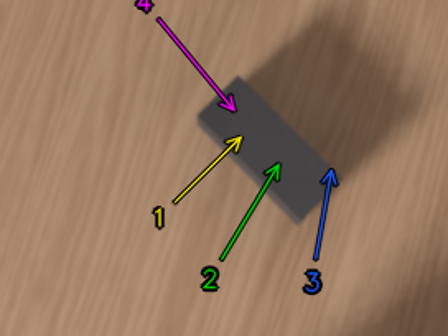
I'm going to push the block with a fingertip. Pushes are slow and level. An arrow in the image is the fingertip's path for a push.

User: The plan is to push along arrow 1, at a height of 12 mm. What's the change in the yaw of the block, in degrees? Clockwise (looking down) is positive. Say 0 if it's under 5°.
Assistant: 25
